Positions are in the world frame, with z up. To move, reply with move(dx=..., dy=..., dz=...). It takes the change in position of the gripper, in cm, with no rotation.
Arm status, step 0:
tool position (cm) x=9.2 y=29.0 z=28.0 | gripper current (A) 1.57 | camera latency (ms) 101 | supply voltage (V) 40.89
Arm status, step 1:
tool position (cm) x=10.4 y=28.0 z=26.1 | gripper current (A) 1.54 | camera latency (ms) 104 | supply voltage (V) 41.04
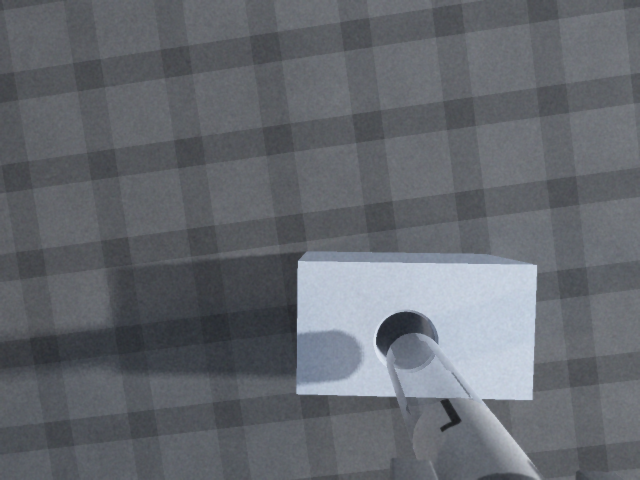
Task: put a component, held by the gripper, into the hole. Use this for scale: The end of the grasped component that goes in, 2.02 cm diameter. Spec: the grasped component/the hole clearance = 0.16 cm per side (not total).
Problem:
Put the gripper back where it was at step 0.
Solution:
move(dx=-1.2, dy=1.0, dz=1.9)
